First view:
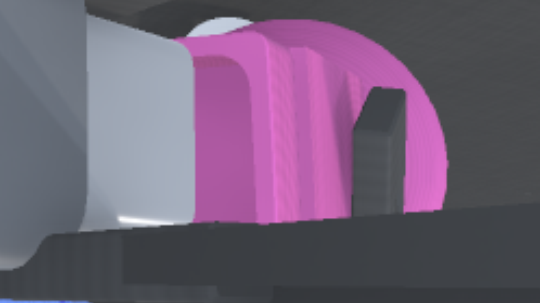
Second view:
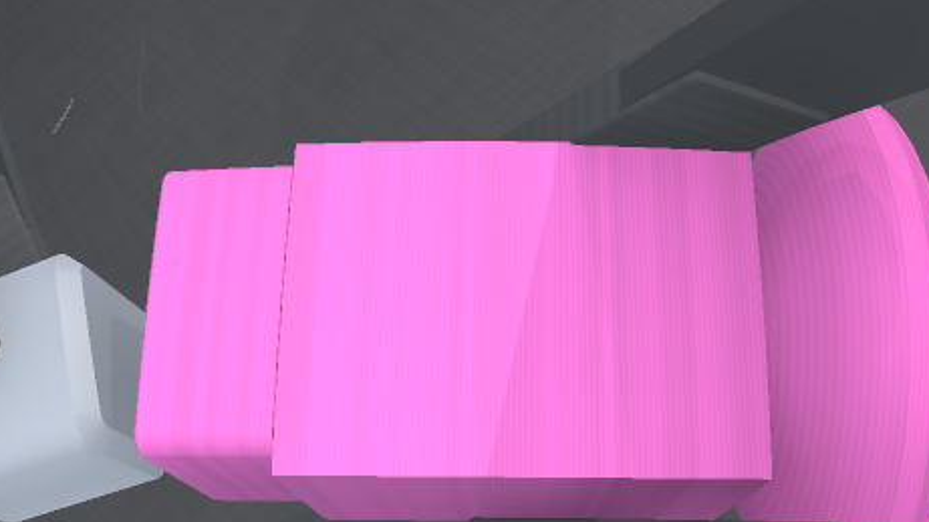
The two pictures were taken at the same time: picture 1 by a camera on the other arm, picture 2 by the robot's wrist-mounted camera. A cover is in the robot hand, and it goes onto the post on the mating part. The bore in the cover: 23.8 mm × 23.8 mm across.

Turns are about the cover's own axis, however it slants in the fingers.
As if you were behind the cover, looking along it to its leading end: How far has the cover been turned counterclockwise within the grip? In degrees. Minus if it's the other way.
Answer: -8.6
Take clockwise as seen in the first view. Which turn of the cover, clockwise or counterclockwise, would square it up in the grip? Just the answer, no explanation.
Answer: clockwise
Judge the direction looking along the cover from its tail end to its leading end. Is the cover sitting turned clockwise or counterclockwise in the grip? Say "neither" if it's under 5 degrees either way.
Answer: clockwise
